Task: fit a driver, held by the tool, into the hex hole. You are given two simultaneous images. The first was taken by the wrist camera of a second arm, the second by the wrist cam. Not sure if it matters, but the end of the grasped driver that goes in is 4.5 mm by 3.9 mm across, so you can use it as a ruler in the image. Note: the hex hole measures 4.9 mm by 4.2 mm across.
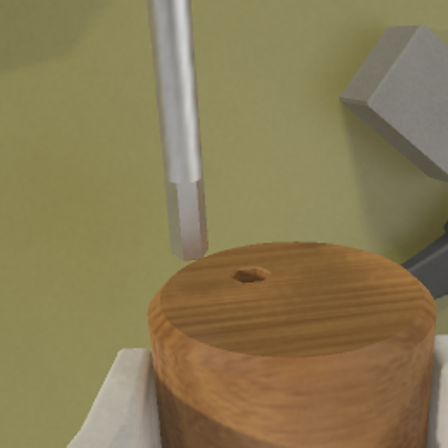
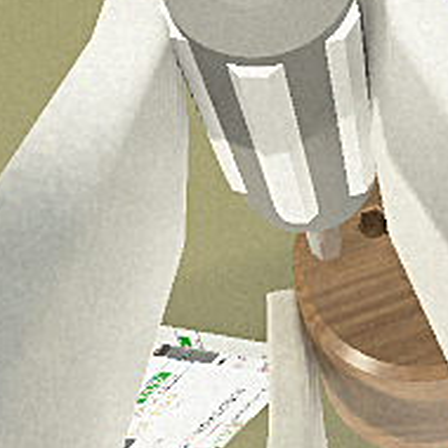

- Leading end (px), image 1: (190, 253)
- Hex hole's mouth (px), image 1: (250, 274)
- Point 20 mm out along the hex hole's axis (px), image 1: (243, 113)
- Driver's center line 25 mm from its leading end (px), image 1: (172, 38)
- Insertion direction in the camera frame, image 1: [0.00, 0.82, 0.58]
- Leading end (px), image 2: (326, 246)
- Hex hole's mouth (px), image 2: (373, 222)
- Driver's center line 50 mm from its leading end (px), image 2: (295, 120)
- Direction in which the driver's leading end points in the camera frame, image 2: [0.07, 0.39, 0.92]
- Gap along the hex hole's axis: 5 mm
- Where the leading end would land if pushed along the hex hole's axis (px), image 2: (329, 259)
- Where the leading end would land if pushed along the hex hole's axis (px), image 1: (193, 290)

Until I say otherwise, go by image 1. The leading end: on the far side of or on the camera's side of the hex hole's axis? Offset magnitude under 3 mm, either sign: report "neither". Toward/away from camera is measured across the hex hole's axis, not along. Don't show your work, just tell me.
Camera's side

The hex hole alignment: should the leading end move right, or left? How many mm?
Right, 7 mm

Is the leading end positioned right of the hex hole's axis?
No

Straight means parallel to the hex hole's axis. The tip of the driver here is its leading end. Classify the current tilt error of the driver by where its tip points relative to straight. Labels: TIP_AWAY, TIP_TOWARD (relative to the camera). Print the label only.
TIP_AWAY

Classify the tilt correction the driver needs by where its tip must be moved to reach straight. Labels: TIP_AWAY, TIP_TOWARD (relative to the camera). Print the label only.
TIP_TOWARD

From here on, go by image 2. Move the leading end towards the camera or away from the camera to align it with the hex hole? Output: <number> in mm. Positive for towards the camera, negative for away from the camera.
-4

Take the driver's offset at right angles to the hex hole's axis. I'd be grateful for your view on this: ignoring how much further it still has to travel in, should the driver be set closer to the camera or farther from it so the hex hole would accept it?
farther
